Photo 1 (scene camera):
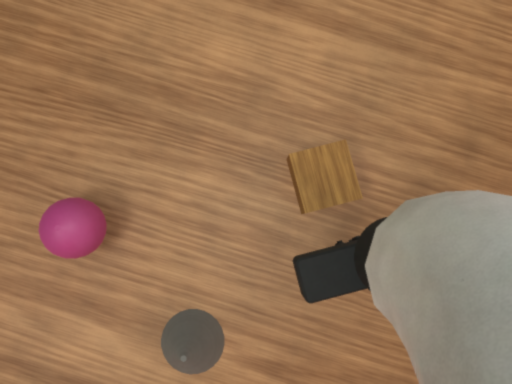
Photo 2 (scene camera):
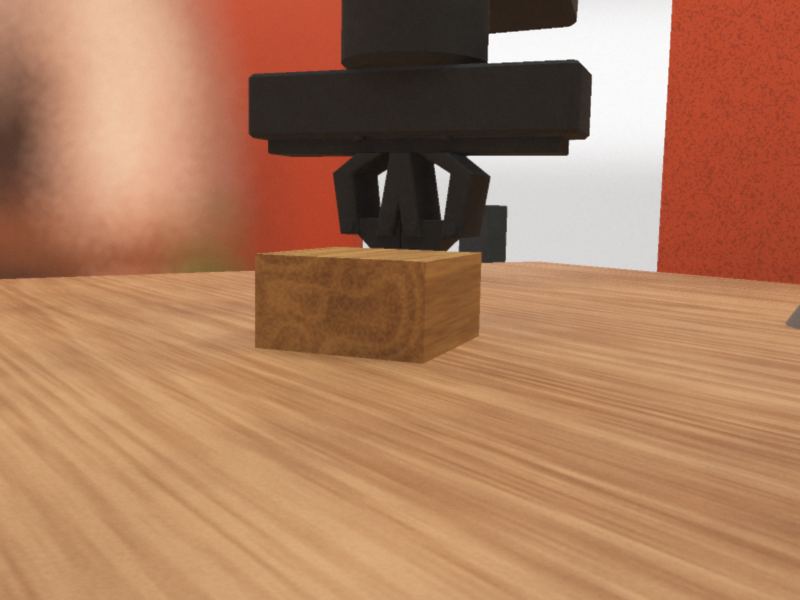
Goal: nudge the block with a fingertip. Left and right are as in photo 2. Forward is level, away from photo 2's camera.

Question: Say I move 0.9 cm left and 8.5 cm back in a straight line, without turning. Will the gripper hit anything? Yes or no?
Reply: Yes
